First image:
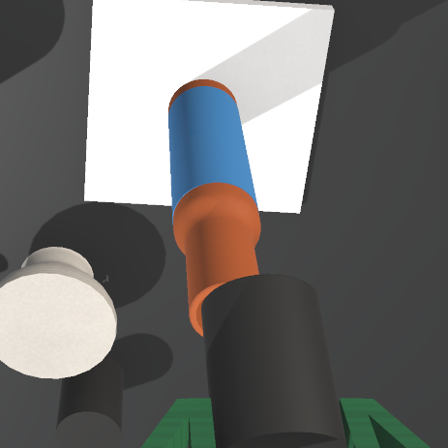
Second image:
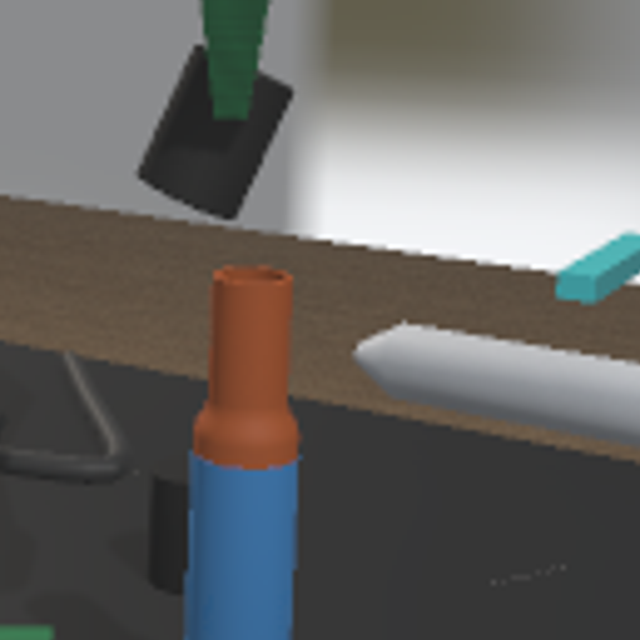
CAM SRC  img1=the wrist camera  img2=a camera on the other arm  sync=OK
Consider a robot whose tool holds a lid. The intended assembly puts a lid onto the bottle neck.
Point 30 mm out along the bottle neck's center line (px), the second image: (261, 78)
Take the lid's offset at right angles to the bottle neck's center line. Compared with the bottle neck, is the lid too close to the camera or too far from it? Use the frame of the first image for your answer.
Too close
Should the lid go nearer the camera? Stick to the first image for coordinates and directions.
No
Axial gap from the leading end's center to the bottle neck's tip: 10.8 mm
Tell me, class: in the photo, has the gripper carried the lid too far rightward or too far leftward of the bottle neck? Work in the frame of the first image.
It has carried it too far rightward.
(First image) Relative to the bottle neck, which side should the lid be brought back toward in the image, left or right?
Left
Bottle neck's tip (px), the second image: (252, 275)
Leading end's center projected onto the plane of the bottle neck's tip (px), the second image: (182, 266)
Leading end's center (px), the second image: (185, 197)
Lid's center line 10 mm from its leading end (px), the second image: (212, 138)
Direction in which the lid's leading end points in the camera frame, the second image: [-0.42, 0.91, 0.05]
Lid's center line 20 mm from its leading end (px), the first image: (278, 441)
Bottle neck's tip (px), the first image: (227, 314)
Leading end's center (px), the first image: (259, 303)
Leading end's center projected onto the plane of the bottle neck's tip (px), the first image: (251, 258)
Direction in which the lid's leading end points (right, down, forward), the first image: [-0.04, -0.75, 0.66]
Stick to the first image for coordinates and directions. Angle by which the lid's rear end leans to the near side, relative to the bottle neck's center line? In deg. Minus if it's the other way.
-22
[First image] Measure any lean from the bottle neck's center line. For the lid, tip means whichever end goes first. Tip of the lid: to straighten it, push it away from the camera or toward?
Away
